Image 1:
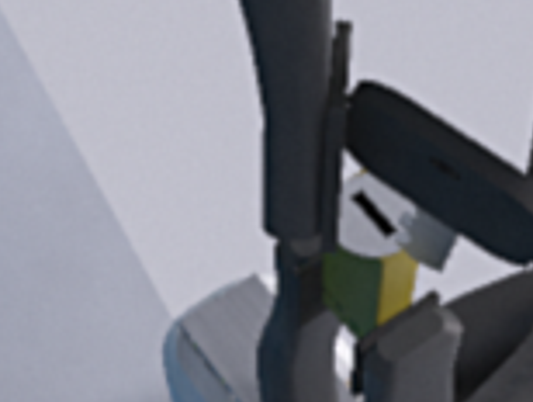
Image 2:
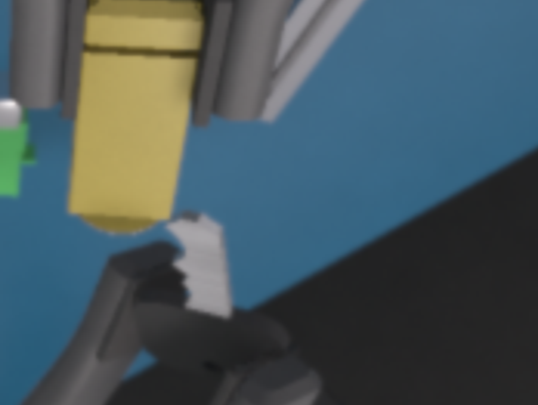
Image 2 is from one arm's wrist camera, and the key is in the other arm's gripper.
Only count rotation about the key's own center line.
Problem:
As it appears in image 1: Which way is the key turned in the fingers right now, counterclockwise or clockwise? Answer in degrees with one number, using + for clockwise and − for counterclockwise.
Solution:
+31
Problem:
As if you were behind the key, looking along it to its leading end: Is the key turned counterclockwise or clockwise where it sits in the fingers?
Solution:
clockwise
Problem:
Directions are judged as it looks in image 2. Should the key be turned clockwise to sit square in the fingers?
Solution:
yes
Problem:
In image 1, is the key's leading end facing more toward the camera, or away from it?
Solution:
away
